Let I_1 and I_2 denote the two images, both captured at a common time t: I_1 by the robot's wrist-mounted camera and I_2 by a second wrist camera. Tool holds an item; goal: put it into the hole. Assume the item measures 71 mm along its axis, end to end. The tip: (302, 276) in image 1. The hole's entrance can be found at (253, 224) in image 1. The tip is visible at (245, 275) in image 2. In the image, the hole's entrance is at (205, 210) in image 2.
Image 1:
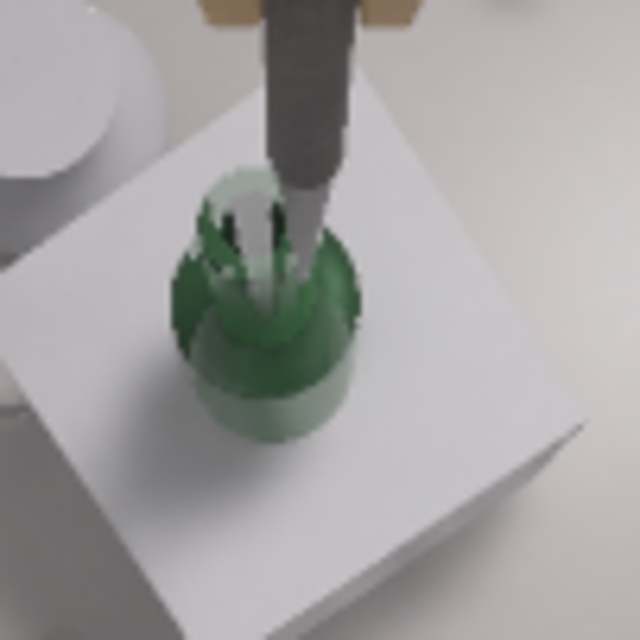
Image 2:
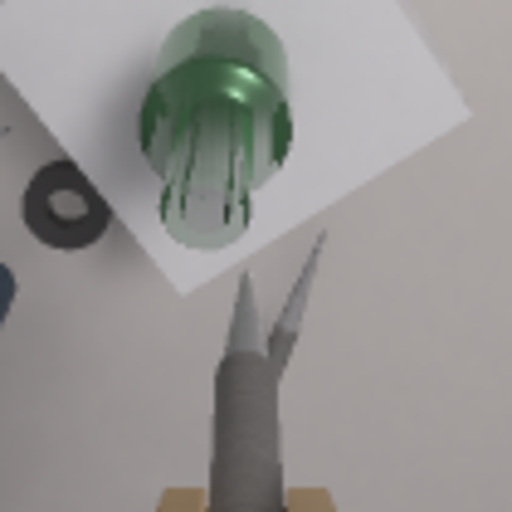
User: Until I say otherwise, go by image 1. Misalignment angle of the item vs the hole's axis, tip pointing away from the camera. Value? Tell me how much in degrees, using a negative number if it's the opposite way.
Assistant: -5

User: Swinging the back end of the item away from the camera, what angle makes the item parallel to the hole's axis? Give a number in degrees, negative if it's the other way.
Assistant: -5

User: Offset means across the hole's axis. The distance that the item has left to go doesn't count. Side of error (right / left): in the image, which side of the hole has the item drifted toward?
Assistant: Right

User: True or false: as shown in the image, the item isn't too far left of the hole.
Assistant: True

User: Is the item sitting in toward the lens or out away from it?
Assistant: in

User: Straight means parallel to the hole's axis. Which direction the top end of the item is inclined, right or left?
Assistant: It is inclined to the right.
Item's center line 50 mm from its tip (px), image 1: (308, 55)
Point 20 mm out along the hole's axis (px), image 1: (245, 165)
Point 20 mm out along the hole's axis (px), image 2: (197, 271)
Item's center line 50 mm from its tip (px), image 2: (246, 457)
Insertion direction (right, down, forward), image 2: [0.01, -0.32, 0.95]
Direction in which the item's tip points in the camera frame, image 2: [-0.01, -0.24, 0.97]
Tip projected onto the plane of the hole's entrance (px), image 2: (246, 257)
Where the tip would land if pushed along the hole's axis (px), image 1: (303, 290)
